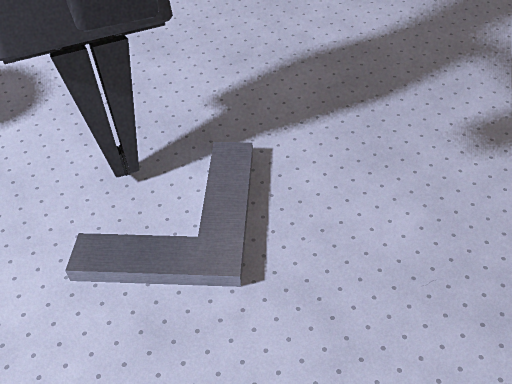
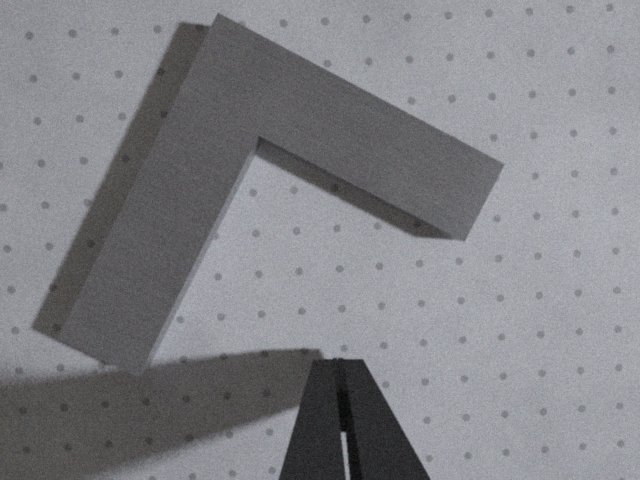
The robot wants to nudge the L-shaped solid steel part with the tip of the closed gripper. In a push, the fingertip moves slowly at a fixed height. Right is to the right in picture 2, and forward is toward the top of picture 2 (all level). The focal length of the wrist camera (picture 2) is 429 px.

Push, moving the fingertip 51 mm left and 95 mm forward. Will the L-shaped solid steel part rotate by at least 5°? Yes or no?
Yes

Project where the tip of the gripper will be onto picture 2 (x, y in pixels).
(175, 83)

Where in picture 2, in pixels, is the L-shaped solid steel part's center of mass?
(260, 180)

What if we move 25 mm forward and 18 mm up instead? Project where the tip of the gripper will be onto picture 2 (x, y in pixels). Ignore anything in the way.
(341, 312)

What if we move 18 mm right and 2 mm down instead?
(389, 373)
